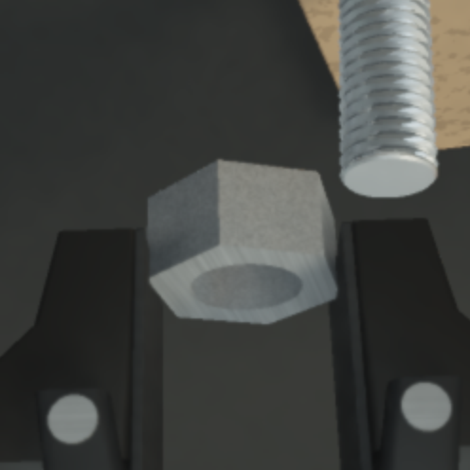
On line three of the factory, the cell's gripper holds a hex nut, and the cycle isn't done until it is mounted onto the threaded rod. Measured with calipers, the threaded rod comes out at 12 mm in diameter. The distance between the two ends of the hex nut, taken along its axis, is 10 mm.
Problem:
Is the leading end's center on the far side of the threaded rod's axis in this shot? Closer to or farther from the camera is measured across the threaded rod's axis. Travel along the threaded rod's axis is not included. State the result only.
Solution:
No
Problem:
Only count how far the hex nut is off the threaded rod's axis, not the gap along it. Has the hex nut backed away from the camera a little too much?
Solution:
No
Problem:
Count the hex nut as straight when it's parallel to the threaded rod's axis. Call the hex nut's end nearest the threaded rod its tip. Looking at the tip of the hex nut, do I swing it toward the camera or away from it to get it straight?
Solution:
Toward
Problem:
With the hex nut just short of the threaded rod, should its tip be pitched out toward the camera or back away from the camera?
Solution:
Out toward the camera
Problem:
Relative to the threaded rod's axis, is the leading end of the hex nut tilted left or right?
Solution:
Left
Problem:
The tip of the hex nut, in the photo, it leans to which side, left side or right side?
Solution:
left
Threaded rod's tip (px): (389, 178)
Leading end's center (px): (243, 206)
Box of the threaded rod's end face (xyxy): [341, 157, 437, 198]
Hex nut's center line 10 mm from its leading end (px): (246, 286)
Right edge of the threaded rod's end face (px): (436, 178)
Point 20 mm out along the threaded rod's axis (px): (394, 336)
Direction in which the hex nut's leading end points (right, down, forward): [-0.03, -0.91, 0.41]
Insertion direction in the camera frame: [0.02, -0.94, 0.34]
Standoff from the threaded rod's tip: 6.5 mm
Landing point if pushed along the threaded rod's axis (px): (244, 155)
